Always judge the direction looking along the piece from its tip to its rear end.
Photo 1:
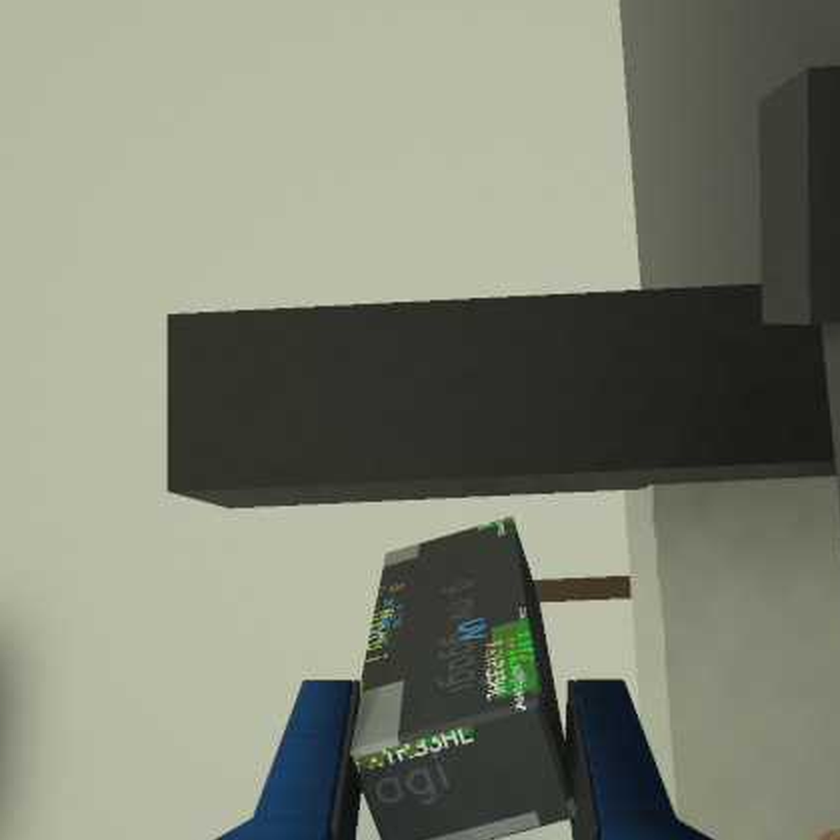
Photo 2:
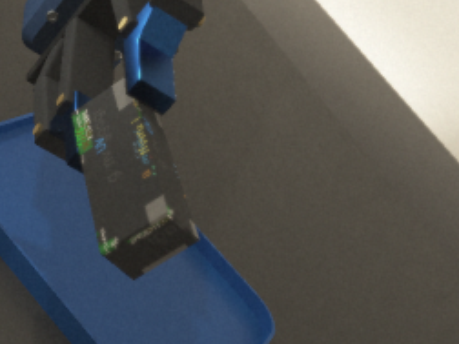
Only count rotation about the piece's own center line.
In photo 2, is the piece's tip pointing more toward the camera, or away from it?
Toward
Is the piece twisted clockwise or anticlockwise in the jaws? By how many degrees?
17° clockwise
